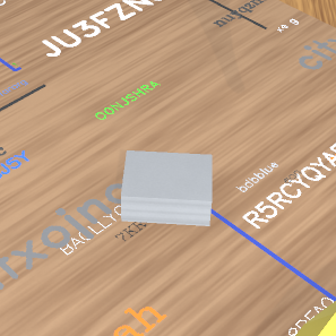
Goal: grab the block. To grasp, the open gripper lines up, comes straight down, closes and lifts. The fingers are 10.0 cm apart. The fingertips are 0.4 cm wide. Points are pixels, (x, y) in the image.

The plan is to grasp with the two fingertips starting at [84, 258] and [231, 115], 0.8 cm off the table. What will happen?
It's held firmly, and lifts cleanly.
